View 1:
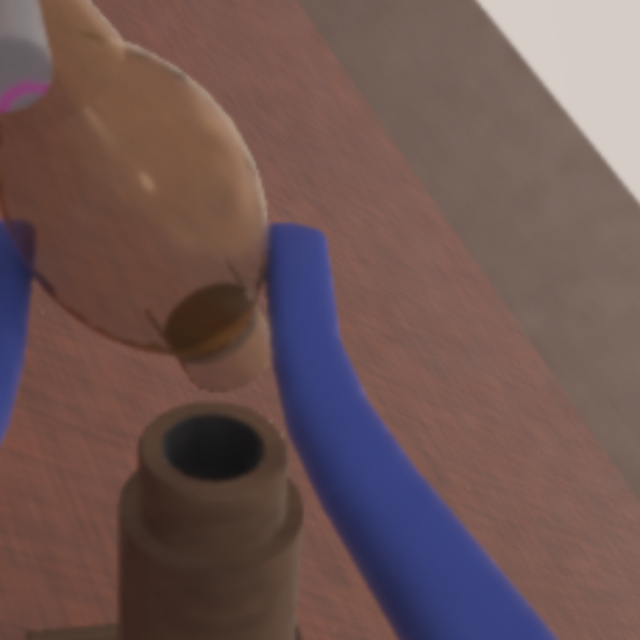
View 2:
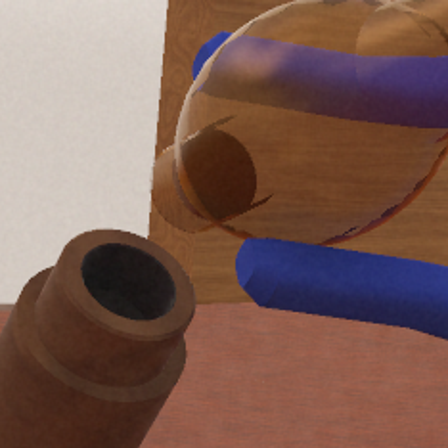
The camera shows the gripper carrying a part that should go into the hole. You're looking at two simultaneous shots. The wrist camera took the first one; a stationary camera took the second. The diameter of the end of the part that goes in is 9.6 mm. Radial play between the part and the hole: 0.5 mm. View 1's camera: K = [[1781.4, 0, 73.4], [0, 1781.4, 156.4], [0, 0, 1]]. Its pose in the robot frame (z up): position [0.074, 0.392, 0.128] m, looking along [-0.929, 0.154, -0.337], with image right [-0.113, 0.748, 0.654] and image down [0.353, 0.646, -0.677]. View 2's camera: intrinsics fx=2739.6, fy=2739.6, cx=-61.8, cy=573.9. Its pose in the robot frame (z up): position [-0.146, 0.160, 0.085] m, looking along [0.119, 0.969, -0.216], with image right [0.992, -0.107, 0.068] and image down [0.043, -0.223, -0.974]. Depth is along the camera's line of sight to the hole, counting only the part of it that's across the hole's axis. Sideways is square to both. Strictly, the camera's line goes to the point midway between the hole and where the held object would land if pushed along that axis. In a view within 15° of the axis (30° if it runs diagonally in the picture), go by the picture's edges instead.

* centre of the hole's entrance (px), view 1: (213, 446)
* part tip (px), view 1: (231, 356)
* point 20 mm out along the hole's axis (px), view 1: (218, 293)
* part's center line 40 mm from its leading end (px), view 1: (52, 73)
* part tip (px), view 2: (186, 189)
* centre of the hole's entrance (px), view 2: (128, 281)
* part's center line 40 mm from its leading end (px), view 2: (418, 70)
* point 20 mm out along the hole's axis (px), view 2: (198, 153)
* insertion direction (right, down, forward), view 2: [-0.30, 0.57, 0.76]
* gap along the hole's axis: 13 mm
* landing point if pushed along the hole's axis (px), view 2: (141, 273)
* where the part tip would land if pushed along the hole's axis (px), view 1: (227, 457)
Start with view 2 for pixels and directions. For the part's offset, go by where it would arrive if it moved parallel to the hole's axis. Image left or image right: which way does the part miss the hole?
Image right
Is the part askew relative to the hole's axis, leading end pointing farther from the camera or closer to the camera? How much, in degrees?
farther, 19 degrees
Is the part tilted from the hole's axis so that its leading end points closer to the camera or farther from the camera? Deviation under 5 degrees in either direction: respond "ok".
farther
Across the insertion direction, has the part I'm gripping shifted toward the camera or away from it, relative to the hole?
It has shifted away from the camera.
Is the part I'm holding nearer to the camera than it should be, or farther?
It's farther than it should be.
